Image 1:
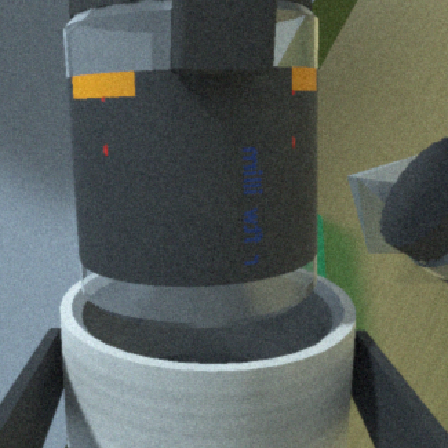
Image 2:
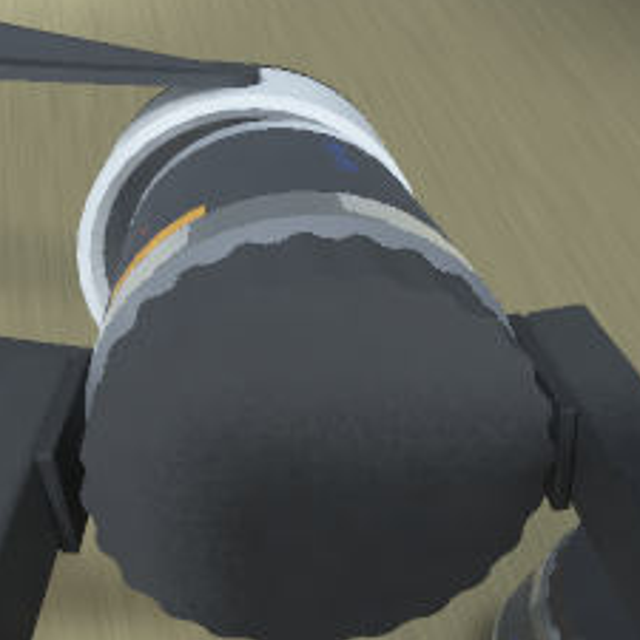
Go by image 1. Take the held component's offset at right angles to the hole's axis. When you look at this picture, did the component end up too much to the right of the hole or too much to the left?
left

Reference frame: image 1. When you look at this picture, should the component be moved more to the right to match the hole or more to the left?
right

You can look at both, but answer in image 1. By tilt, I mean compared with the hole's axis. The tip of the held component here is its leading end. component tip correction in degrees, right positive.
-2

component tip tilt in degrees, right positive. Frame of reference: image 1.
2

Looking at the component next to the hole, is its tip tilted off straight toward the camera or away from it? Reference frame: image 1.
Its tip is tilted off toward the camera.

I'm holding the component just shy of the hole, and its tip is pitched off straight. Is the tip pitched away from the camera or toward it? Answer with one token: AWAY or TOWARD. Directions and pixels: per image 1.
TOWARD

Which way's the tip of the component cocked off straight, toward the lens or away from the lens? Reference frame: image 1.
Toward

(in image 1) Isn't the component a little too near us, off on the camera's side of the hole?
No
